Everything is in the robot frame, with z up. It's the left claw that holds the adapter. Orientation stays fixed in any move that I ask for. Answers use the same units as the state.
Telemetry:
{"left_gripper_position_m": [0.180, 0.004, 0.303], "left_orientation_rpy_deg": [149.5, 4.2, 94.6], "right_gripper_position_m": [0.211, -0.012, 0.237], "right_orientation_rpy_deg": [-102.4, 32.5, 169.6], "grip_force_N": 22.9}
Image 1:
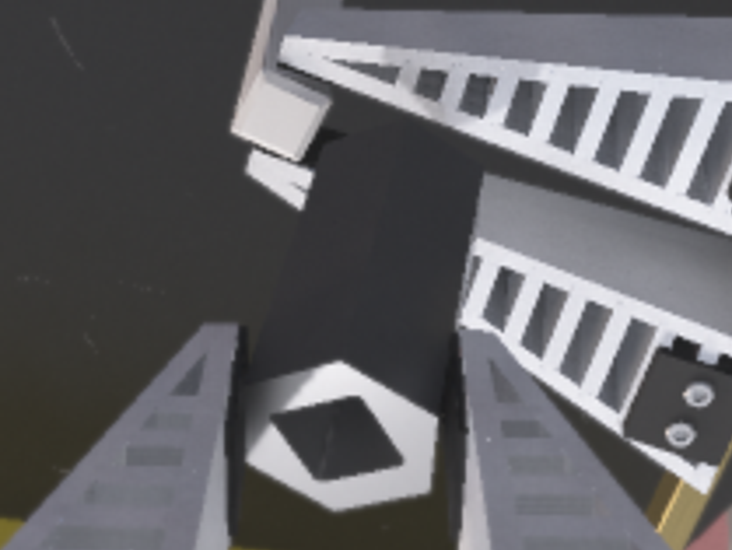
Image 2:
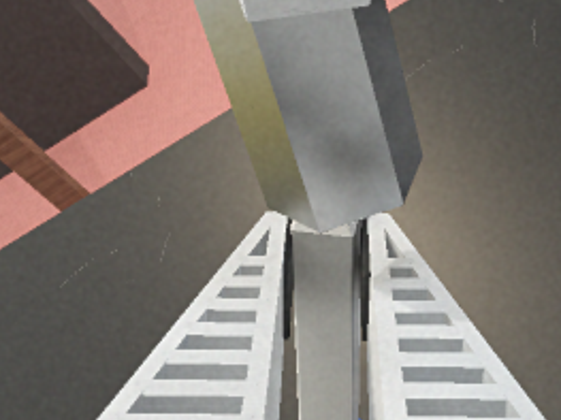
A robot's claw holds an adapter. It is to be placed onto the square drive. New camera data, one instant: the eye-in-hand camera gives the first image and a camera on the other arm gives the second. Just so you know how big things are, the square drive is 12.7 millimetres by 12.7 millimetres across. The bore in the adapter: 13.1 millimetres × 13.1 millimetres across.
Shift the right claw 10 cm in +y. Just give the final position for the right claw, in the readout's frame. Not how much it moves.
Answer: [0.211, 0.088, 0.237]
